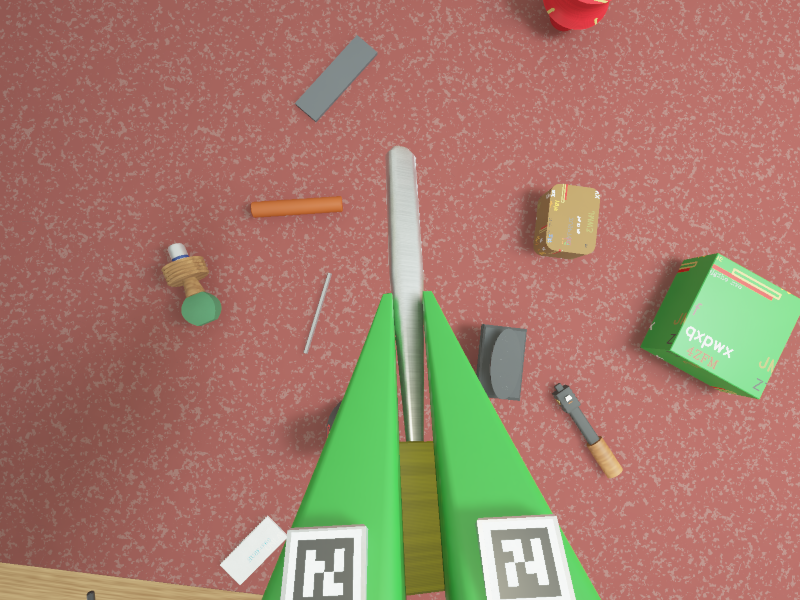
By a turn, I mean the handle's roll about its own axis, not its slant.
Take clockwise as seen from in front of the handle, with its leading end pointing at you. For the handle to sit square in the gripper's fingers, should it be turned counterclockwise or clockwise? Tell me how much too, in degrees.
Clockwise, 20°
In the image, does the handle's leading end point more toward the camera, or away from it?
Away
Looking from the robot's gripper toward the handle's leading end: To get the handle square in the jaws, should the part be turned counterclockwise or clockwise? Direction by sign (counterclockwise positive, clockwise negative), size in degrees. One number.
20
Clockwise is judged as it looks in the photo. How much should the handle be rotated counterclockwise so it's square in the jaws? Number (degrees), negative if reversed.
20
